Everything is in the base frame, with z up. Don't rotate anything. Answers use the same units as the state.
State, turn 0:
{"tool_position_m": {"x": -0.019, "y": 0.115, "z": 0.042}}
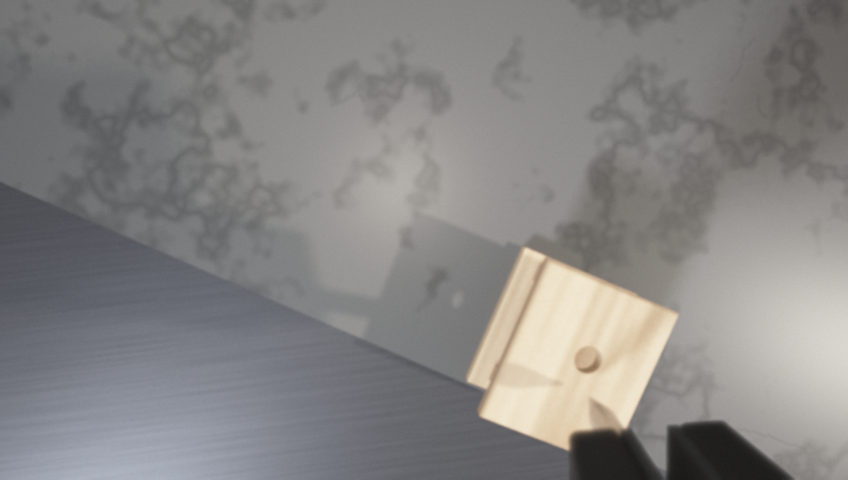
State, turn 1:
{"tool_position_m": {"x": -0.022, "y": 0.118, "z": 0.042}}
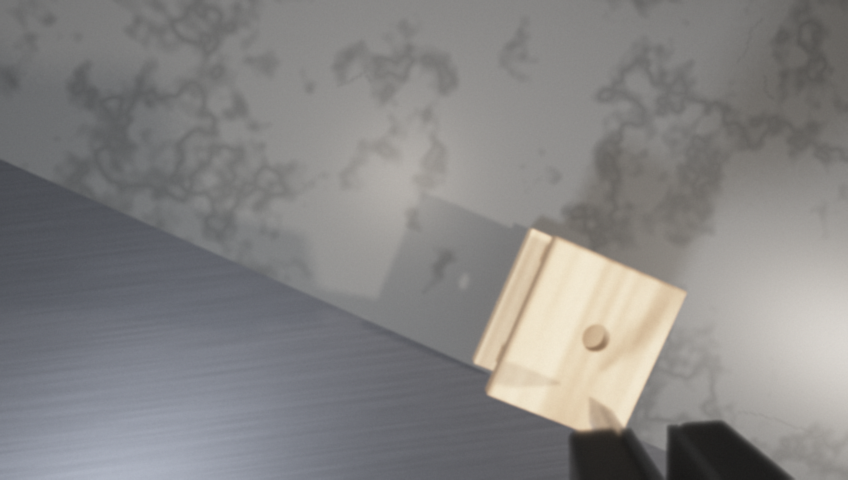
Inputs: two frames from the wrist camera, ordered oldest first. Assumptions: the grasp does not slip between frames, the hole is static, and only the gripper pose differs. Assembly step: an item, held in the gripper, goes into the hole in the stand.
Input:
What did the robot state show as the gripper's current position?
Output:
{"x": -0.022, "y": 0.118, "z": 0.042}
